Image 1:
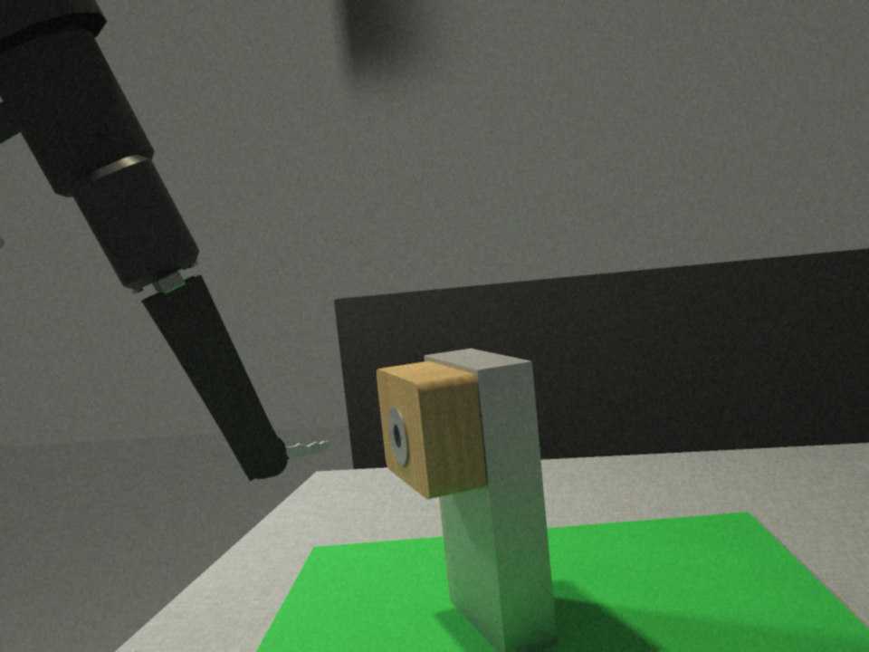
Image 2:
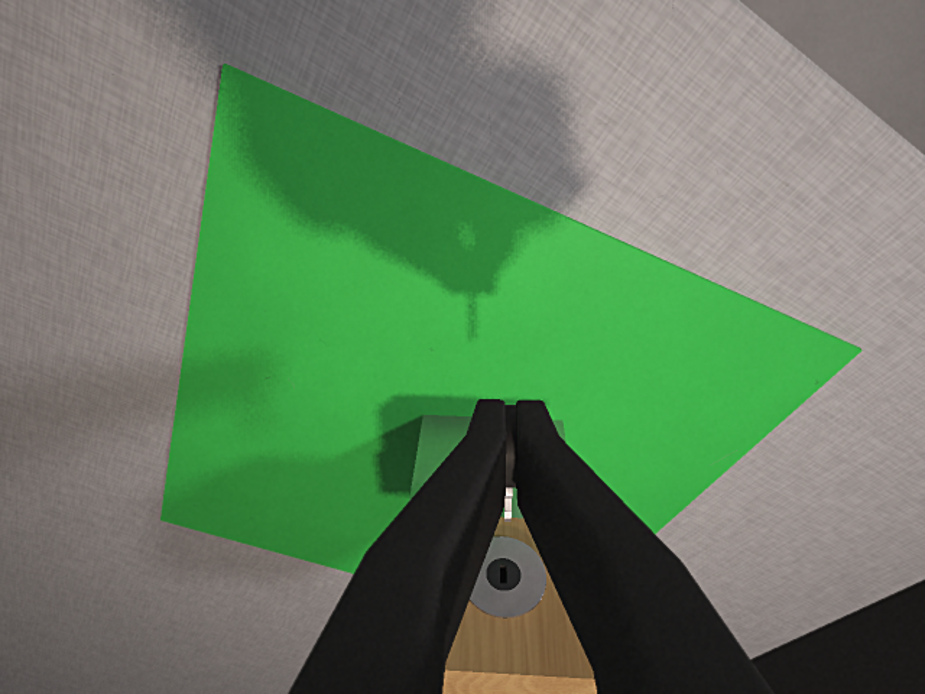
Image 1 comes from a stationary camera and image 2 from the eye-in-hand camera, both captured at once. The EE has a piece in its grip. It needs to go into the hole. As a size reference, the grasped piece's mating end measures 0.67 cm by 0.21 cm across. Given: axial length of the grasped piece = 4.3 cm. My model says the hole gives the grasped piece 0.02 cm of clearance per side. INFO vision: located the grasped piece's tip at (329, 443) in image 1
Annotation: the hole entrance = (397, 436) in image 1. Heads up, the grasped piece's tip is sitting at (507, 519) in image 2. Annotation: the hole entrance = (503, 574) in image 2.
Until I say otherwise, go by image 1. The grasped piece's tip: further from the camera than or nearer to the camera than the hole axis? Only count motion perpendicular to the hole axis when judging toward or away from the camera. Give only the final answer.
nearer

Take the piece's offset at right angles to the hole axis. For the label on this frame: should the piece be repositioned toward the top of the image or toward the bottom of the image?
Bottom

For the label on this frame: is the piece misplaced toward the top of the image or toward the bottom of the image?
Top

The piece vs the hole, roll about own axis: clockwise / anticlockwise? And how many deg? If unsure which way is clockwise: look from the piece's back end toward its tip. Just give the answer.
0°

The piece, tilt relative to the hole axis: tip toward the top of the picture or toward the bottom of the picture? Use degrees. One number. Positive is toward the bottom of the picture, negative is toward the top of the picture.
-1

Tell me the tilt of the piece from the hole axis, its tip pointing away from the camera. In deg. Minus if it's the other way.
1

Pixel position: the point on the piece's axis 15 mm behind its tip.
(301, 449)

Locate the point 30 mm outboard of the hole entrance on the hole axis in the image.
(341, 446)

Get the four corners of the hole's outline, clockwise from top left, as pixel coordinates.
(395, 429), (397, 429), (398, 443), (397, 442)

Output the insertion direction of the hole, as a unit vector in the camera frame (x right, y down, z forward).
[0.93, -0.13, 0.33]

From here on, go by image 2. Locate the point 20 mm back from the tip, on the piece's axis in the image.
(509, 476)

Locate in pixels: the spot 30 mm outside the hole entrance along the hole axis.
(507, 523)

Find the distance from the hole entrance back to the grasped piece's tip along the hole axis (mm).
36.1

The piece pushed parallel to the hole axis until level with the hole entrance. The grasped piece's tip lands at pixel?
(502, 580)

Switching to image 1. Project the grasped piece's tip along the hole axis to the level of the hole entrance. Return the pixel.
(396, 431)

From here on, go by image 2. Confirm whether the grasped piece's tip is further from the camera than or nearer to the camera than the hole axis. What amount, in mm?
2.6 mm nearer
